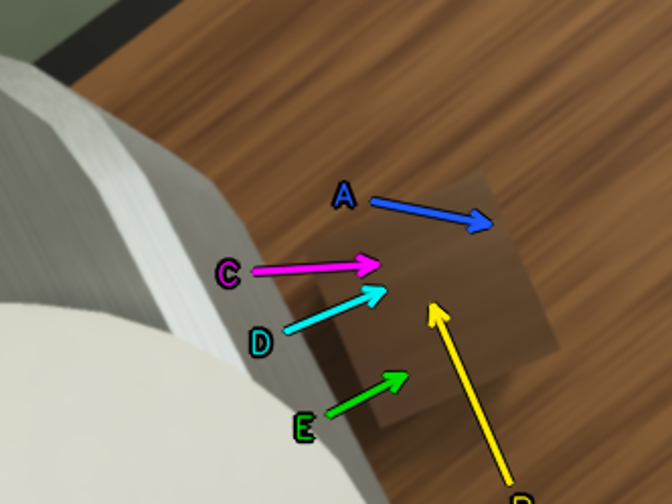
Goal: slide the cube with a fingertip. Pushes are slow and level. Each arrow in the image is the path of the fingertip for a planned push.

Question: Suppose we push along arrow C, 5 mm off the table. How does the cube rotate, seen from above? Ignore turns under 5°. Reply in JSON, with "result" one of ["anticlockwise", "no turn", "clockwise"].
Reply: {"result": "clockwise"}
